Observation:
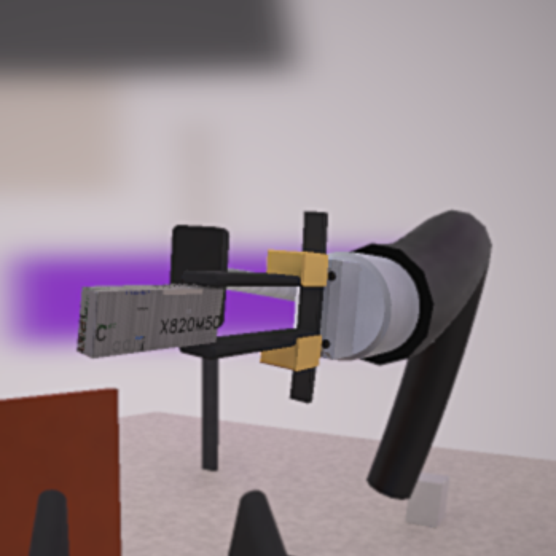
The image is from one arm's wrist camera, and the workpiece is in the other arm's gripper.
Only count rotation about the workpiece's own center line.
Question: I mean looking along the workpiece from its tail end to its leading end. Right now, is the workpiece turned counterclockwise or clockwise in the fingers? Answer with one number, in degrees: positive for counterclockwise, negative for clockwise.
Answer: 7
